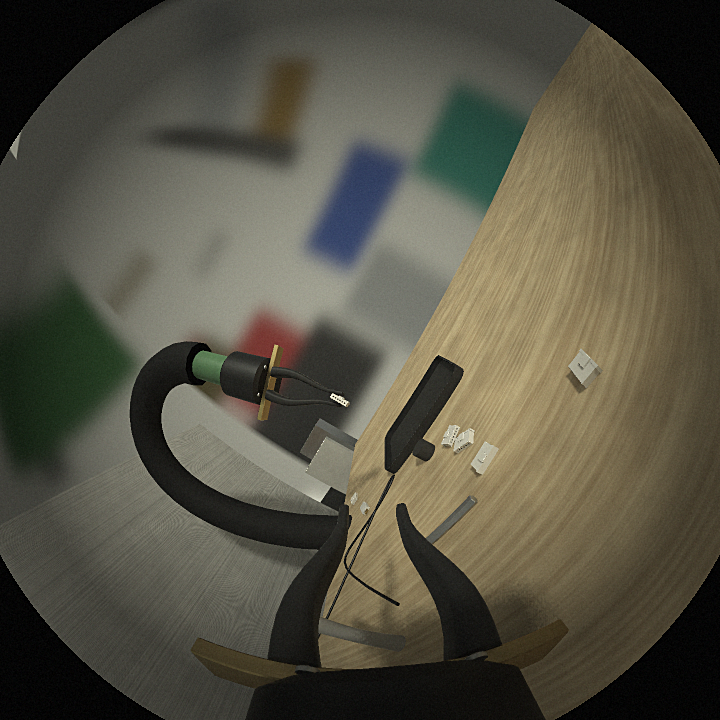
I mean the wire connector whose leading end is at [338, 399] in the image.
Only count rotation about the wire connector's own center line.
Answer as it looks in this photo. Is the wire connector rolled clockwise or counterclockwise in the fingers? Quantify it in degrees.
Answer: 18° clockwise
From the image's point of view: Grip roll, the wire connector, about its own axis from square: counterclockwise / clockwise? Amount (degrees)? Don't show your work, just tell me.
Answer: 18° clockwise
